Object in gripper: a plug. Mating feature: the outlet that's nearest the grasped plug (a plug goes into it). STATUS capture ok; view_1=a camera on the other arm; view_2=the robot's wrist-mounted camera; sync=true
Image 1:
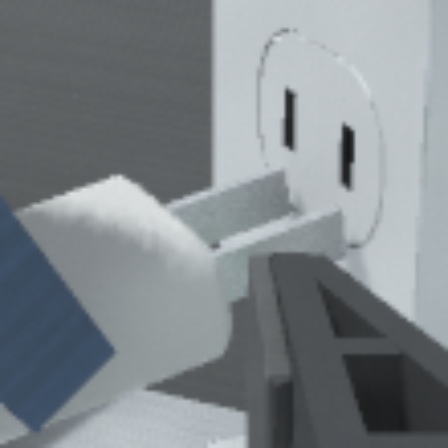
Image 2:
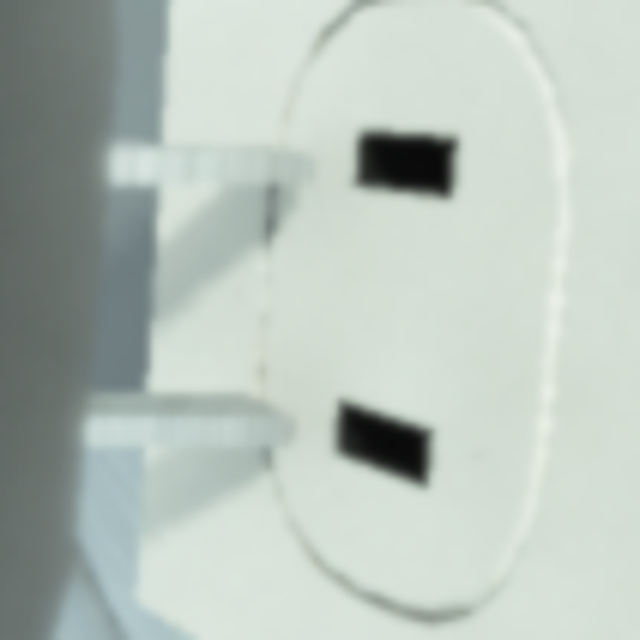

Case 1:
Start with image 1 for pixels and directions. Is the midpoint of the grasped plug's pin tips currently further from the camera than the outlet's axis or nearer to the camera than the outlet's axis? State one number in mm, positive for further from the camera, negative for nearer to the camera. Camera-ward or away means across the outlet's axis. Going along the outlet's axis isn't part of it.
3
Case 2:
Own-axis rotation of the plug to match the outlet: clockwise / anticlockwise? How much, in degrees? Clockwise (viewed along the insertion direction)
Anticlockwise, 1 deg
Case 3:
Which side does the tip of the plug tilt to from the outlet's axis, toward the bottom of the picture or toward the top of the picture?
Up
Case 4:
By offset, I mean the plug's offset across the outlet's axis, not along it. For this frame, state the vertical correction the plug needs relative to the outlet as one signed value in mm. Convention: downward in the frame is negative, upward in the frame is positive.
+8 mm
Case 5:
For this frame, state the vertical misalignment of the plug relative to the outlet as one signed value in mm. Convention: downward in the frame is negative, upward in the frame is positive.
-8 mm
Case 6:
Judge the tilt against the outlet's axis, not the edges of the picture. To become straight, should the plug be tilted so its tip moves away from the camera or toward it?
It should be tilted so its tip moves away from the camera.
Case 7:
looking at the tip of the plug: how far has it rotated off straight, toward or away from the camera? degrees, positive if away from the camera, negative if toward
-4°
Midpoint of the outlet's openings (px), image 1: (317, 138)
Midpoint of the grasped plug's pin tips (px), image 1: (314, 209)
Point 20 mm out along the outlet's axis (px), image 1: (161, 170)
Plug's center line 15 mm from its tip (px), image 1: (200, 251)
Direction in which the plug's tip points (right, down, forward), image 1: [0.88, -0.34, 0.34]
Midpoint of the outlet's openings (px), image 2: (392, 304)
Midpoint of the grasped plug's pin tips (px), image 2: (280, 292)
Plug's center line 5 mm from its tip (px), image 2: (182, 292)
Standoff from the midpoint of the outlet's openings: 1 mm
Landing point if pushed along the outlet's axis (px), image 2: (290, 292)
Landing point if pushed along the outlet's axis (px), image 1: (318, 208)
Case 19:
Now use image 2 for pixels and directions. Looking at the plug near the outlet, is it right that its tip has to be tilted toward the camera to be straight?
No
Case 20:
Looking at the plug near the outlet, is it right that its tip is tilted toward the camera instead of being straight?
Yes
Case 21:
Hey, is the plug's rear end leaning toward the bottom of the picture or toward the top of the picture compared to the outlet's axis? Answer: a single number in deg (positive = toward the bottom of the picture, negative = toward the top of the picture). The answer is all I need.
-1
